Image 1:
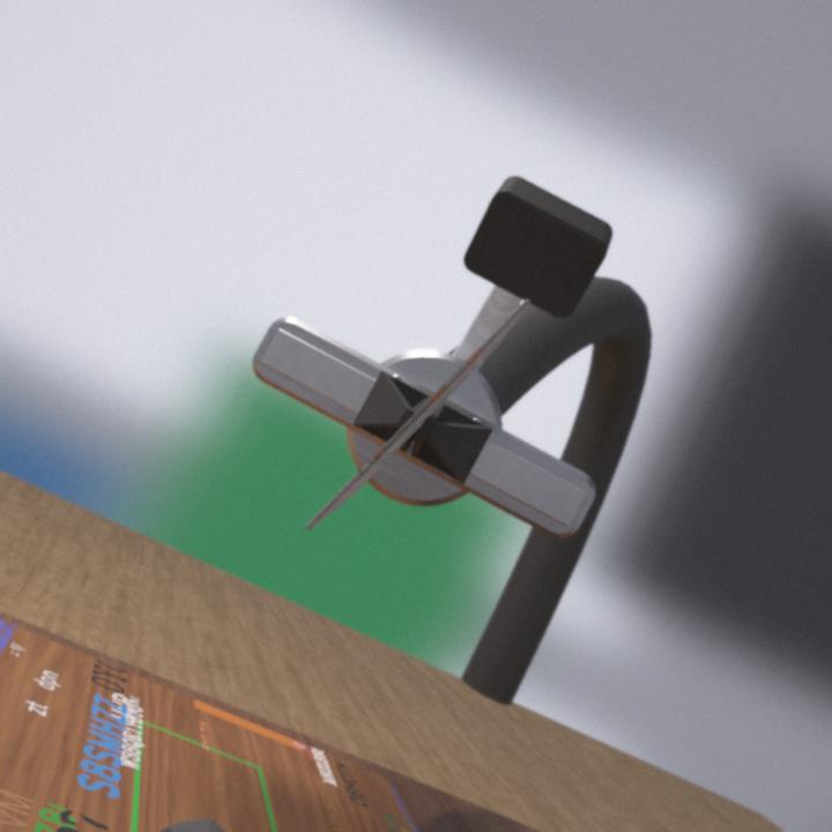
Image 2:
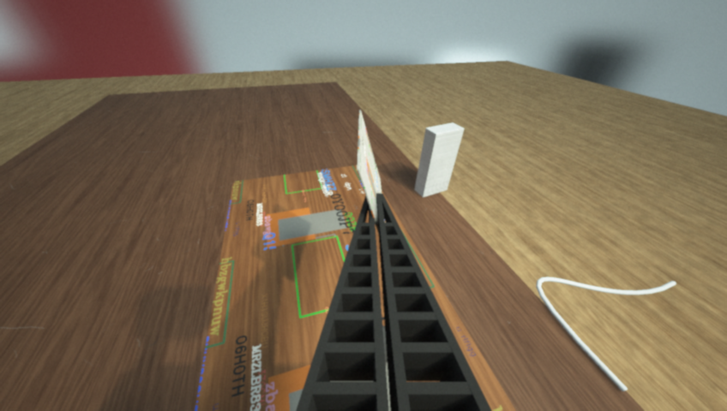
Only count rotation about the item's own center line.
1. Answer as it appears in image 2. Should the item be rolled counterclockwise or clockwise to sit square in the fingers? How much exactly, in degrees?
16.0 deg clockwise

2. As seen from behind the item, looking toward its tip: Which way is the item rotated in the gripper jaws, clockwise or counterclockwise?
Counterclockwise

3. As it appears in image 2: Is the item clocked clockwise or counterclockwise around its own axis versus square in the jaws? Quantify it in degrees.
16.0 deg counterclockwise
